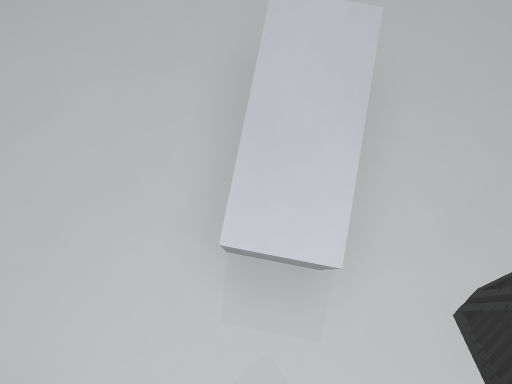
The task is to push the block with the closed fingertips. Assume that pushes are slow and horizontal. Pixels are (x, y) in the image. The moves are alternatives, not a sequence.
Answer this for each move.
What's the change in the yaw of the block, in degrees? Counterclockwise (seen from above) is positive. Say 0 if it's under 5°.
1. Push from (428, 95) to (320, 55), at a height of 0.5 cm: 32
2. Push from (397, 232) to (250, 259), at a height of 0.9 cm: -35
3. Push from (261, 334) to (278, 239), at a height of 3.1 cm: 0
